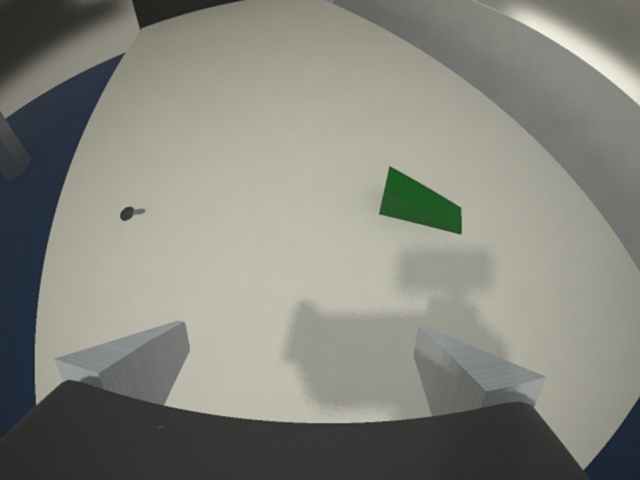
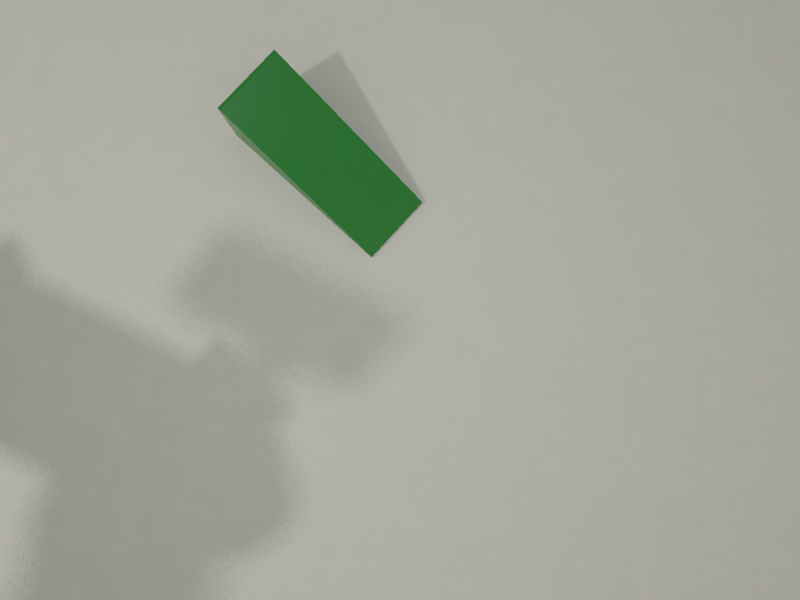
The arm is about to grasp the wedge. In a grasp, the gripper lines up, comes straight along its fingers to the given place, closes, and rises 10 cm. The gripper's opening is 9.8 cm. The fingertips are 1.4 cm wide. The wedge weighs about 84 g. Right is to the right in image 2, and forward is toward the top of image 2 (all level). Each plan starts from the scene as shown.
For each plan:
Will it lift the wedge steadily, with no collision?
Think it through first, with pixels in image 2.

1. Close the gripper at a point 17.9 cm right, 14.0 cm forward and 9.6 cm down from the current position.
Open fingertips: [182, 39] and [362, 127]
Their height above the table: 5.3 cm
Way in: clear.
Between the pads: nothing. They close 1.0 cm short of it.
Answer: No

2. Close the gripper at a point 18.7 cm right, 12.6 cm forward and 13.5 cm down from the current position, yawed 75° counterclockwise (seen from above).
Open fingertips: [238, 206] and [362, 74]
Their height above the table: 1.3 cm
Way in: clear.
The fingers overlap it by 2.0 cm from their tips.
Width at the pads: 4.1 cm
Once gripped, the pads press on it head-on.
Weight: about 84 g
Center of mass: [306, 143]
The pads can hold that.
Answer: Yes

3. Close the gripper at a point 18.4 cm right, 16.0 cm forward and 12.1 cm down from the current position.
Open fingertips: [209, 26] and [375, 107]
Their height above the table: 2.8 cm
Way in: clear.
The fingers overlap it by 2.5 cm from their tips.
They meet a corner or a slope.
That's too steep for friction to hold.
Answer: No
